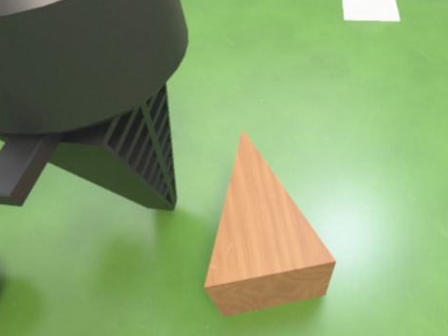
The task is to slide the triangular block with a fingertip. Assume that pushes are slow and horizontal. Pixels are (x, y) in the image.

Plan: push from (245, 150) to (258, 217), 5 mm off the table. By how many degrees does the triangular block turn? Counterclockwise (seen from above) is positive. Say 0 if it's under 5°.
0
